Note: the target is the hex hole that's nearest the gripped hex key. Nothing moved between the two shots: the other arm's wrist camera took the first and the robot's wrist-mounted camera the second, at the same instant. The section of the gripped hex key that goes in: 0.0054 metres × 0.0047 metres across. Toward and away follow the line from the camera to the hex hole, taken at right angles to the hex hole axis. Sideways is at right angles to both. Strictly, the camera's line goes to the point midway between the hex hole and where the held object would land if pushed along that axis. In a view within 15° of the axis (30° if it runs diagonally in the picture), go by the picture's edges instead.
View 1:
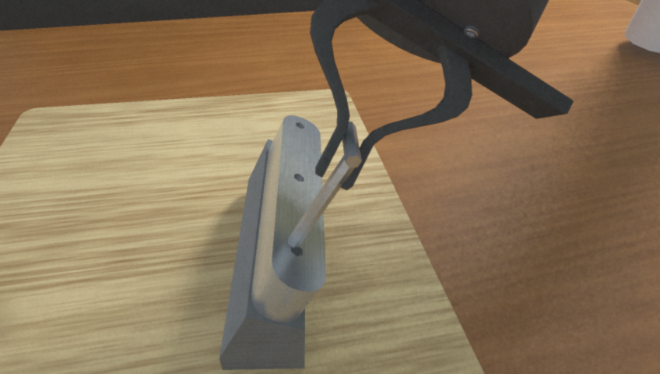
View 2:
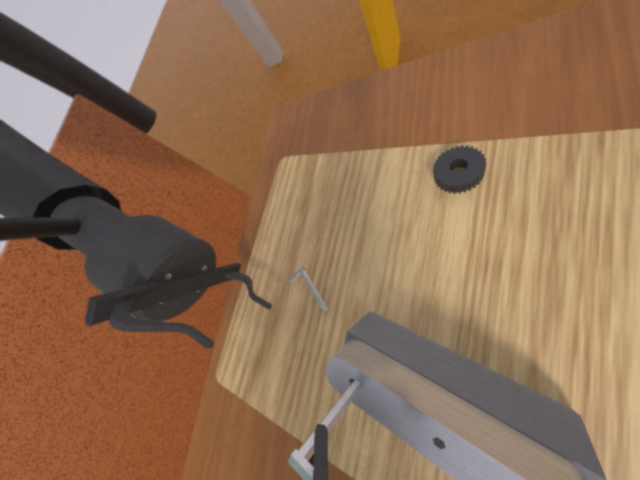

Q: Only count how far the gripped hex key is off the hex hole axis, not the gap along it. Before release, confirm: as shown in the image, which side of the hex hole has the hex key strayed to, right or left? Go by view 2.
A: Right

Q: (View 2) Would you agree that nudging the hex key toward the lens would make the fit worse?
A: Yes
